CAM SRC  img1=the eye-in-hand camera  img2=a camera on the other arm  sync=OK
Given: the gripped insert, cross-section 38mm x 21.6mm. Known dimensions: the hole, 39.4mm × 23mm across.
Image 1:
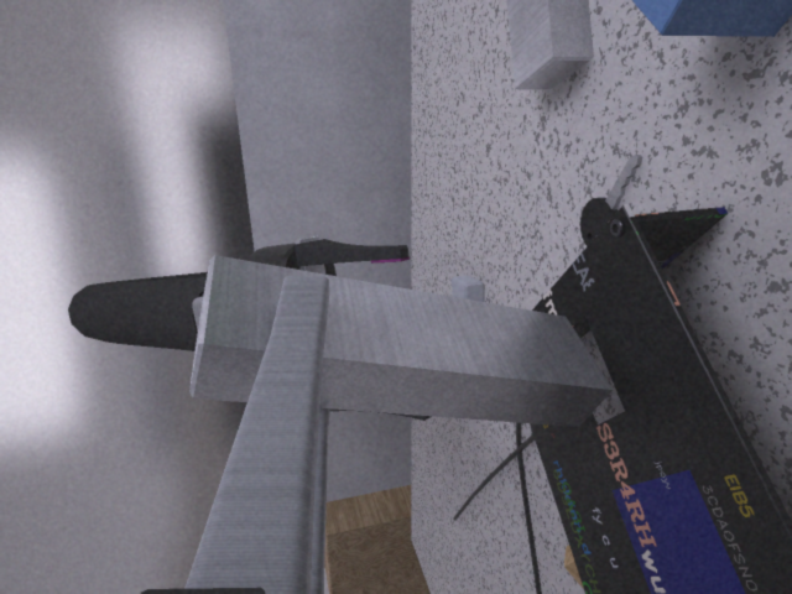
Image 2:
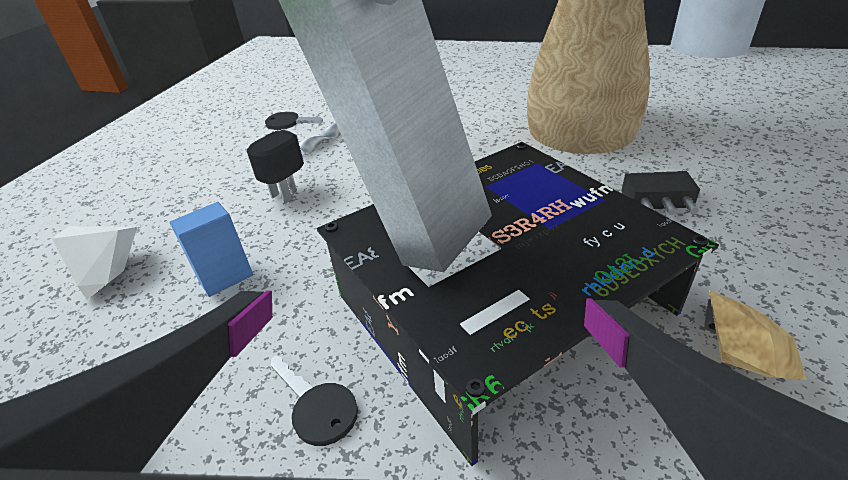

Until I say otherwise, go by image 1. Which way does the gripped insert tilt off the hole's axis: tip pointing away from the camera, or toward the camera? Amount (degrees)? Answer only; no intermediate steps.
12 degrees away
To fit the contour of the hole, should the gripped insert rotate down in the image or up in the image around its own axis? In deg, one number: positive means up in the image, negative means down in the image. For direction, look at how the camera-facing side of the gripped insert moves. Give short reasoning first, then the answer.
Across its tip, its midline runs from [561, 385] to [588, 353]
Matched to the hole, that would run from [558, 378] to [591, 360]
So it's rolled about 21° up in the image
Answer: -21
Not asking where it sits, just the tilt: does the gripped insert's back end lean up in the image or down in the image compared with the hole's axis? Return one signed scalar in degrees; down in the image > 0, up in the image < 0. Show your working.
Tip at [574, 369]
50 mm back along its center line: [463, 355]
If it were straight, that would be at [454, 389]
The difference has a component of 31.3 px up in the image
At about 2.81 px/mm, that's 31.3 / 2.81 = 11.1 mm
Its back end leans asin(11.1 / 50) = 13° that way, so its tip points down in the image
Answer: -13
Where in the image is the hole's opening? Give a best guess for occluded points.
[588, 370]
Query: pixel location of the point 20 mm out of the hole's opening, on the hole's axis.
[542, 377]
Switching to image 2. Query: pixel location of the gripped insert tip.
[449, 242]
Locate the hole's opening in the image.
[451, 251]
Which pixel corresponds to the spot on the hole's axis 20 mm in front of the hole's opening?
[449, 214]
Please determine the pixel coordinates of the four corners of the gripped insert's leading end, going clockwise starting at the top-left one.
[453, 216], [489, 219], [444, 272], [407, 266]
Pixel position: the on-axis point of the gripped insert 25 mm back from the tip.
[429, 191]
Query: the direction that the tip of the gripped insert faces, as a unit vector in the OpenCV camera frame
[0.34, 0.80, 0.50]
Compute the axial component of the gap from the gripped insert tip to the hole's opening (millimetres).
5.7
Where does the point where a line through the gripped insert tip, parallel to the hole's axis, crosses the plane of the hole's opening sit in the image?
[449, 252]
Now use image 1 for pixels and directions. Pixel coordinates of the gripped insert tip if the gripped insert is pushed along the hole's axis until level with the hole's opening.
[587, 367]
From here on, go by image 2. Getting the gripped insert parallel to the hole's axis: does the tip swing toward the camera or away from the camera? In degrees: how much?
7 degrees away
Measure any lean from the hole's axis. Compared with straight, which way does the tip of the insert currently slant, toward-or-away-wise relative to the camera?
Toward the camera
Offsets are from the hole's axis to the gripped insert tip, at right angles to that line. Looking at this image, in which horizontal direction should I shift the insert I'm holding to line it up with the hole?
To the right.
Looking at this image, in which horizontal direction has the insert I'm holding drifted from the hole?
To the left.
